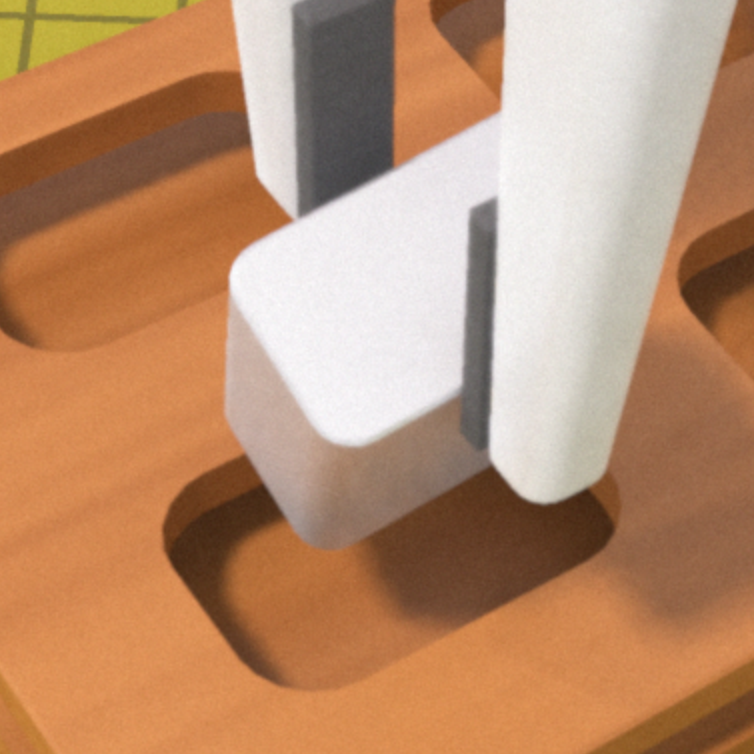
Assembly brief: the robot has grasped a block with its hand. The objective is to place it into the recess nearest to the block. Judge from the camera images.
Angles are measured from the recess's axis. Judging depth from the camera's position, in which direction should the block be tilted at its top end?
Away from the camera's position
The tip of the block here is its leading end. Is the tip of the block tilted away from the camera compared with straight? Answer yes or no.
yes
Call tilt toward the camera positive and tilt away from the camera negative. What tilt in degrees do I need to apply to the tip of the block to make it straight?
+22°
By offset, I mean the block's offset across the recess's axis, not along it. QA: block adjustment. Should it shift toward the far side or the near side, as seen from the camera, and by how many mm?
Near side, 3.6 mm
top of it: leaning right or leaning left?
right
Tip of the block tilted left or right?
Left
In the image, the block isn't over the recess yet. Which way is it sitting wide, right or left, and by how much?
Right, 1.2 mm
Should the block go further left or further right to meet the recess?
left
